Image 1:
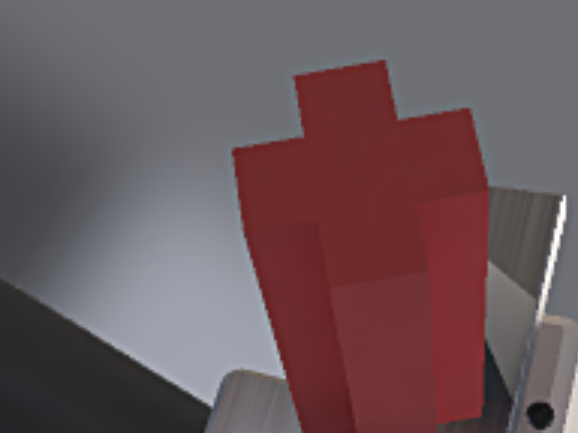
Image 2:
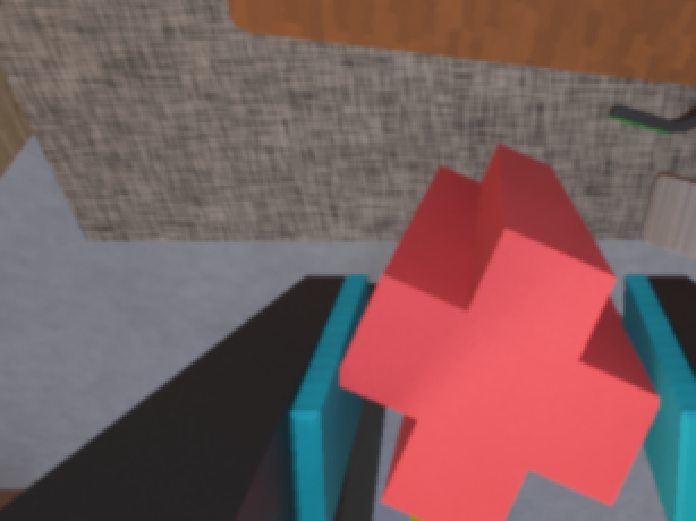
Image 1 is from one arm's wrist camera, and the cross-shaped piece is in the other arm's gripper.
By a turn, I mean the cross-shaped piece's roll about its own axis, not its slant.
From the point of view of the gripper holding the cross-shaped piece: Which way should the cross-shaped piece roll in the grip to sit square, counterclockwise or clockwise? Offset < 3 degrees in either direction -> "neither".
counterclockwise
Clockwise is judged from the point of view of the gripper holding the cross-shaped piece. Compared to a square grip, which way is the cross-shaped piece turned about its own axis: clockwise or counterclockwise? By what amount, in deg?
24 degrees clockwise
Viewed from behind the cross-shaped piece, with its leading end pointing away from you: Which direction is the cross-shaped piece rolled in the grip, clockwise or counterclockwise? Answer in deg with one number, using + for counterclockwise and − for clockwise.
-24
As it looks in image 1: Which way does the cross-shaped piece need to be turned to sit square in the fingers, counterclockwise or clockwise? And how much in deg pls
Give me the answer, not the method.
24 degrees clockwise
